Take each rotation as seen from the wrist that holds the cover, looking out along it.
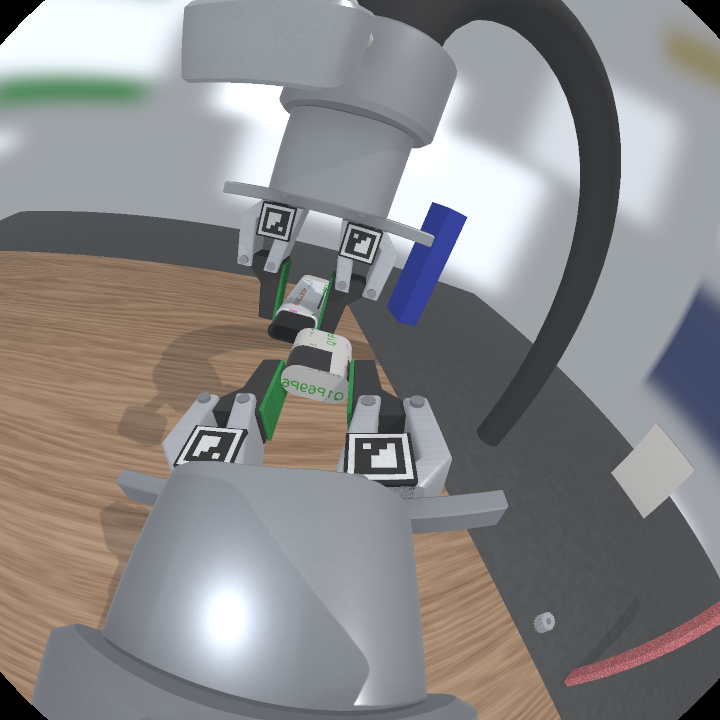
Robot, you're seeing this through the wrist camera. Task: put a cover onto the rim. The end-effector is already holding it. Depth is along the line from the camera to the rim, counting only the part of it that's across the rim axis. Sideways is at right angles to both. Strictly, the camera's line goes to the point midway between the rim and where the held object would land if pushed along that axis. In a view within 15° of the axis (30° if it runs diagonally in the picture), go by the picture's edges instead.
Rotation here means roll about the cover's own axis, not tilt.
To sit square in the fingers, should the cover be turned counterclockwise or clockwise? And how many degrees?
Counterclockwise, 18 deg
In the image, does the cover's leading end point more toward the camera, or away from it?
Away
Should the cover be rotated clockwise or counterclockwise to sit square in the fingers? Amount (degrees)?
Counterclockwise, 18 deg
